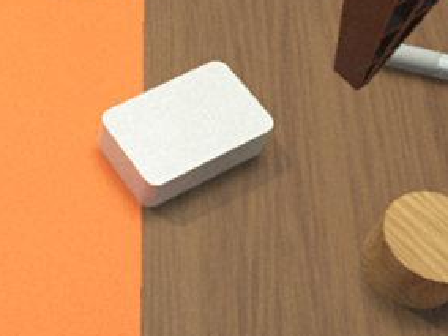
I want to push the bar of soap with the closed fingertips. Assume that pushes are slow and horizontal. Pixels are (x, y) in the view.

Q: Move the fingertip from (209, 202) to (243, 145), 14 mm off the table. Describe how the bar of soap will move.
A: It slides, and turns counterclockwise by about 10° (seen from above).

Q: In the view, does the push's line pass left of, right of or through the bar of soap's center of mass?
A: Right of it

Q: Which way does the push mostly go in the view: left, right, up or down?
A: up
